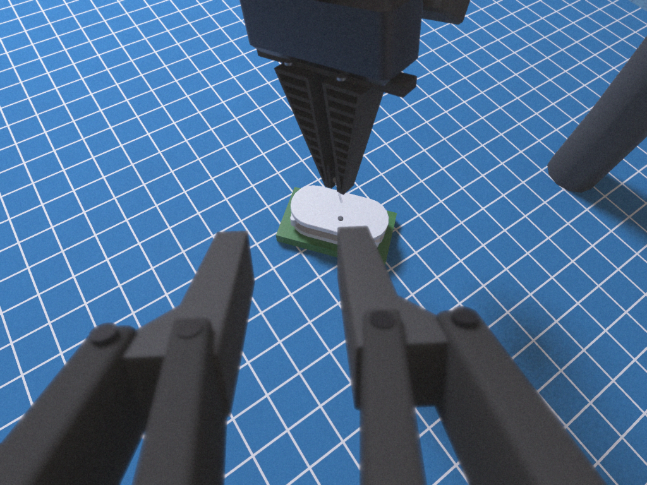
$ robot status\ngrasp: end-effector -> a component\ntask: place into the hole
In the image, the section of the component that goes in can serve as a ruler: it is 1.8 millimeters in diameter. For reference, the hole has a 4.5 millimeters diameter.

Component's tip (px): (341, 203)
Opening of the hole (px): (340, 218)
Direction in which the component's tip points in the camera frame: [0.13, 0.25, 0.96]
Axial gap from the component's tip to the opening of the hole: 20.7 mm
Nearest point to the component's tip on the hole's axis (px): (342, 204)
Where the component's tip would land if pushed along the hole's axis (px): (339, 217)
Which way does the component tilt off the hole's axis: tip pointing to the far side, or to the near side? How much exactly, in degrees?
Far side, 14 degrees
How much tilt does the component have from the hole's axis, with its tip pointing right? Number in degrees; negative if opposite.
8
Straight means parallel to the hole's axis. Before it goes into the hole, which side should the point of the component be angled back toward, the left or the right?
It should be angled back toward the left.
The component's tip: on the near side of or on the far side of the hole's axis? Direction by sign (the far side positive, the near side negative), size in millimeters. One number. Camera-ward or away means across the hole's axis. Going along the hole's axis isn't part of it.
0.7
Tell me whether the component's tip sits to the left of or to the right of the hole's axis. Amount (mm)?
Left, 1.0 mm
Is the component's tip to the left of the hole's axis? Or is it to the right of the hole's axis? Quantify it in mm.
Left, 1.0 mm
